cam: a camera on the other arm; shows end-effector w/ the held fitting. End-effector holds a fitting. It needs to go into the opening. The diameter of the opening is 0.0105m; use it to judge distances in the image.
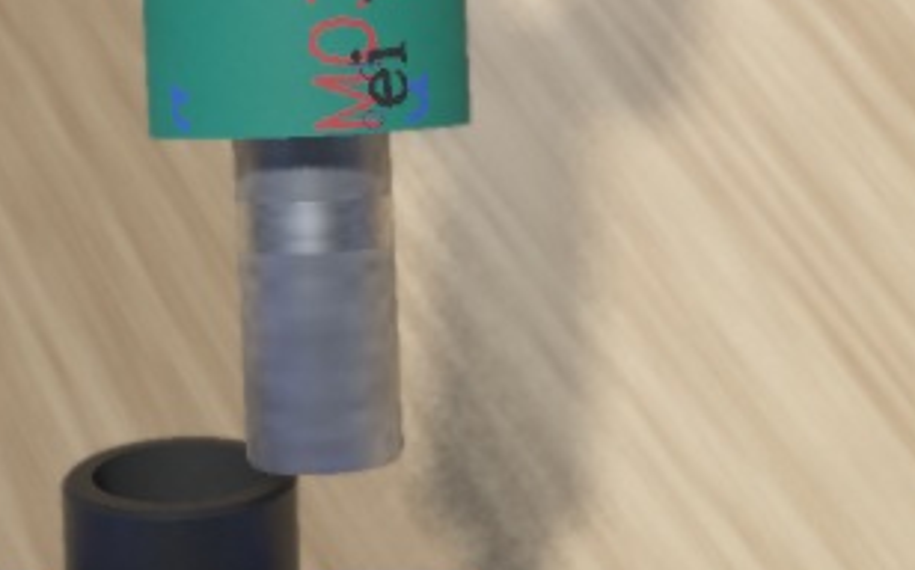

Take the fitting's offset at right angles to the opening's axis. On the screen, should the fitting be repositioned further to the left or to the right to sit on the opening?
It should be repositioned further to the left.
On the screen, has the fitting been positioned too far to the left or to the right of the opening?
It has been positioned too far to the right.
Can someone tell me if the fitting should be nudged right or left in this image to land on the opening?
It should be nudged left.
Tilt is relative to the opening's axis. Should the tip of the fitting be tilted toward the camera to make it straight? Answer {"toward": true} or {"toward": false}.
{"toward": false}
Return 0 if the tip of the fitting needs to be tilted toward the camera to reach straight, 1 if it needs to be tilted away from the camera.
1
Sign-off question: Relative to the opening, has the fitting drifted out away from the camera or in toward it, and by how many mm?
In toward the camera, 3.0 mm
